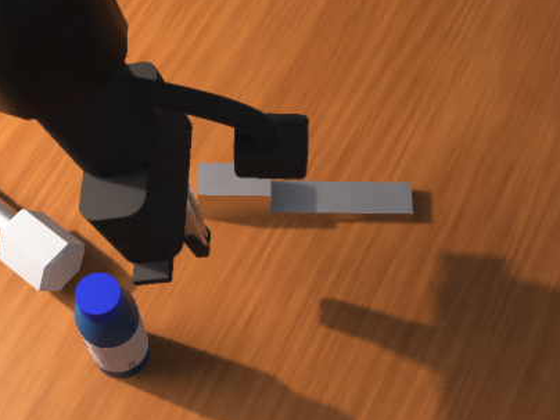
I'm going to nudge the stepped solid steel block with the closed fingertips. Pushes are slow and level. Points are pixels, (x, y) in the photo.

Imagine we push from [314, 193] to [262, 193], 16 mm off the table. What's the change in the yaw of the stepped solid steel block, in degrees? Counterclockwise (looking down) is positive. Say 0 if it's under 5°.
0
